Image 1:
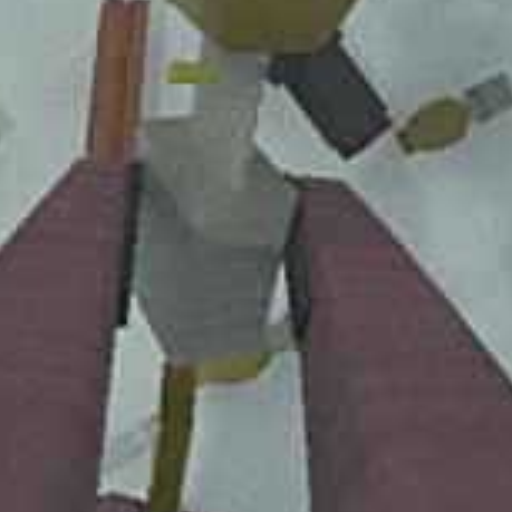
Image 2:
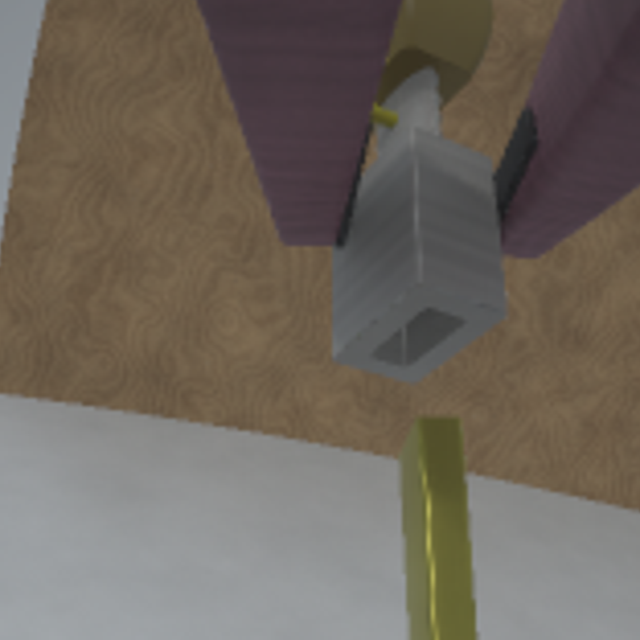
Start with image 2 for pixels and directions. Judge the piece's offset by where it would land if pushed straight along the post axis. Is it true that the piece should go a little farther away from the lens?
No
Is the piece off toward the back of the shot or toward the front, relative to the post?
Toward the back
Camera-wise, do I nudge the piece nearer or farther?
nearer
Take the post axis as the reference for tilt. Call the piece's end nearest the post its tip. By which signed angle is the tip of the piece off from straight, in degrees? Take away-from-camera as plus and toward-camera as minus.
-3°
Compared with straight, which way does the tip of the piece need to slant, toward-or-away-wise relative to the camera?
Away from the camera
